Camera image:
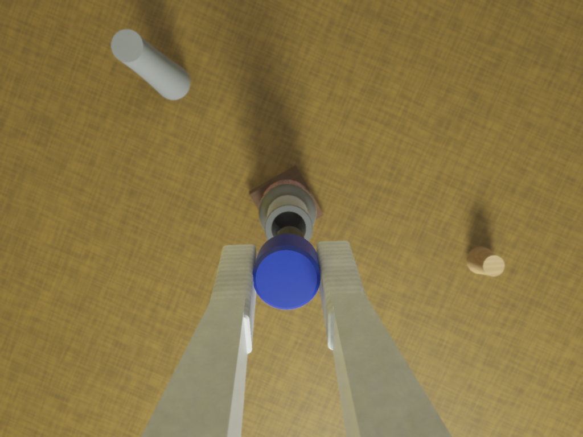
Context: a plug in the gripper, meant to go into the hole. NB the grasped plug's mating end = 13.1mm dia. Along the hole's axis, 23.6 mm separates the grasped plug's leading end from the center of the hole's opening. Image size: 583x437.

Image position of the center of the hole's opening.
(288, 228)
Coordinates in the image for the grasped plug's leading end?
(289, 240)
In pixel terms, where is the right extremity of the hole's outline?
(306, 228)
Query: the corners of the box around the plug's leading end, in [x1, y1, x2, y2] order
[274, 226, 304, 254]
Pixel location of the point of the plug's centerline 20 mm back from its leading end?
(288, 259)
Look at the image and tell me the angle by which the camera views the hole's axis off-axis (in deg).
10
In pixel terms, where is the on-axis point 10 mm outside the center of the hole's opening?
(289, 233)
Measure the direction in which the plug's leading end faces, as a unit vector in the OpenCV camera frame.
[0.02, -0.24, 0.97]
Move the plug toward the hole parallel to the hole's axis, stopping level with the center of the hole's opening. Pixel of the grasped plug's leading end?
(288, 228)
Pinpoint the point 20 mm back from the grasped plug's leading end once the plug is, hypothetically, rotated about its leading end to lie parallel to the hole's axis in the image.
(290, 254)
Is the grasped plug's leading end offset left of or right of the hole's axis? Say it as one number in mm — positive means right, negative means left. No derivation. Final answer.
0.0
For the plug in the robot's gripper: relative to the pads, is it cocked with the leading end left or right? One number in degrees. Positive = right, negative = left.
3
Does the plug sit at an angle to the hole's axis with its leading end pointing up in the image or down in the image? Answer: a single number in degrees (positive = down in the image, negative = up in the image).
-5
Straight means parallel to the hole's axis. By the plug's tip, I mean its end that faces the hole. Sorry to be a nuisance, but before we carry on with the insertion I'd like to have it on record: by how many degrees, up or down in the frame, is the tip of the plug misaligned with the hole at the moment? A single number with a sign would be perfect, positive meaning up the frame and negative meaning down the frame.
+5°
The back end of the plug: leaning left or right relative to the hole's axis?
left
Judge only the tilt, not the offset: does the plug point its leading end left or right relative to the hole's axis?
right
